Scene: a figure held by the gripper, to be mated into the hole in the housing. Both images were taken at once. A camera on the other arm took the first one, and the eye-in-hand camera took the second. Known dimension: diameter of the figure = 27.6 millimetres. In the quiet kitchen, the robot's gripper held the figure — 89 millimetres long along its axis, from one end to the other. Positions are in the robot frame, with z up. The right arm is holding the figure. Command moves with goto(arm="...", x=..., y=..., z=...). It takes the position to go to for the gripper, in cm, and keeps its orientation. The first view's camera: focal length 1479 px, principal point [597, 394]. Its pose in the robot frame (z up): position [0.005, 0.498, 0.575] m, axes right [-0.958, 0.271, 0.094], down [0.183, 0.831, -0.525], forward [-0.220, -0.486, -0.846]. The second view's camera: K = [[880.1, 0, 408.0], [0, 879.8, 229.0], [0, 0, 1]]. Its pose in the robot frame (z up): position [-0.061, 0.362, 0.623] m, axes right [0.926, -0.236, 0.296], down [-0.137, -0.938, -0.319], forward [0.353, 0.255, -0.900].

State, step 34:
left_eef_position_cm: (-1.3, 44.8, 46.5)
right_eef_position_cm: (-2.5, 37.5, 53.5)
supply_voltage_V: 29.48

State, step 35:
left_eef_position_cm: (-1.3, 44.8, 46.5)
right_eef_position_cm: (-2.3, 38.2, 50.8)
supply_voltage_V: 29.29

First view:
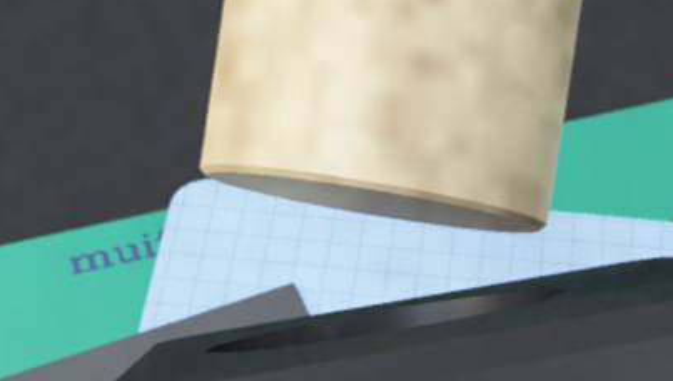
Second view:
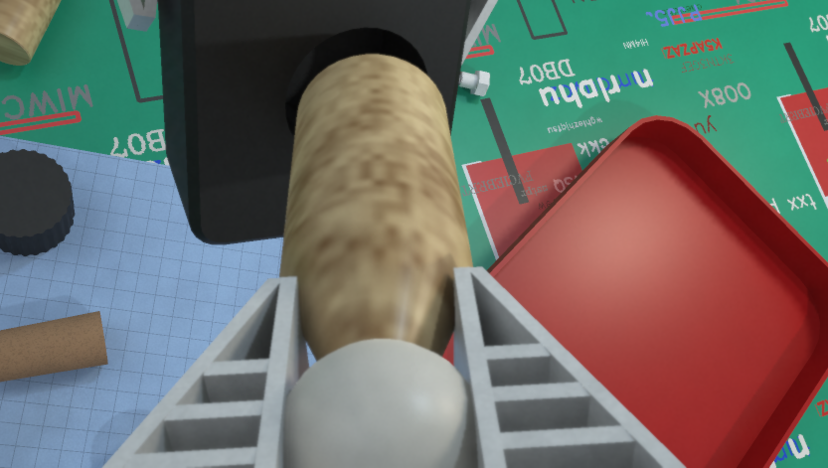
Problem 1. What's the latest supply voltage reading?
29.29 V
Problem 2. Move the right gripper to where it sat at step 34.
goto(arm="right", x=-2.5, y=37.5, z=53.5)
